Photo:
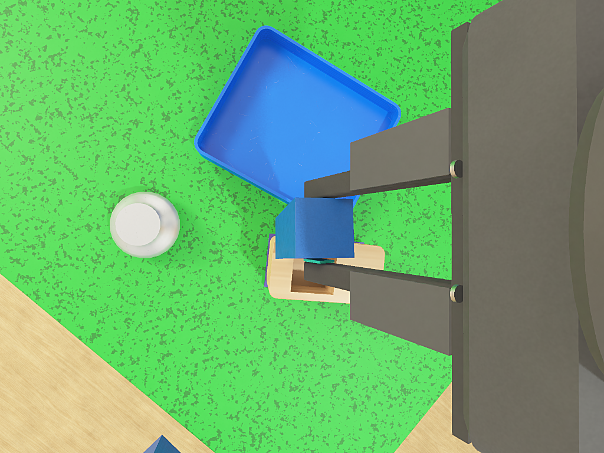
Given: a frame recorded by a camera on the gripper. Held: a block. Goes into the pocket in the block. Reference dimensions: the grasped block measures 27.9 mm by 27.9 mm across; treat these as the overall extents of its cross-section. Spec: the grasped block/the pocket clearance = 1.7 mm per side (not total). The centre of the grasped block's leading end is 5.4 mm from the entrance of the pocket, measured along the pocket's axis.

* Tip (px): (295, 238)
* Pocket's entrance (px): (314, 271)
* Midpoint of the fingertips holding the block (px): (310, 230)
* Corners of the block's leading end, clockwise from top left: (275, 218), (314, 218), (315, 258), (275, 258)
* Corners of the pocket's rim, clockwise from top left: (294, 247), (337, 251), (333, 294), (290, 291)
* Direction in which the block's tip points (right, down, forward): [-0.19, 0.10, 0.98]
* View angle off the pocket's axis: 12°
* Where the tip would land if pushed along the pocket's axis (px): (294, 238)
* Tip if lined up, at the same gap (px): (315, 272)
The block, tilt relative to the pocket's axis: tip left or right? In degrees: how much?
3° left
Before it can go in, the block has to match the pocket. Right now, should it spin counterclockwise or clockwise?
clockwise
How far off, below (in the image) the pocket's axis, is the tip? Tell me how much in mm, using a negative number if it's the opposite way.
-23.8
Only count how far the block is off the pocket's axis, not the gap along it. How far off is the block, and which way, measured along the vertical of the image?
23.8 mm toward the top
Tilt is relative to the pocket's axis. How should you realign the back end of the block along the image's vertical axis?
Tilt it down
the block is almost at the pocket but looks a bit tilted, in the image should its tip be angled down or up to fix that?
its tip should be angled up.
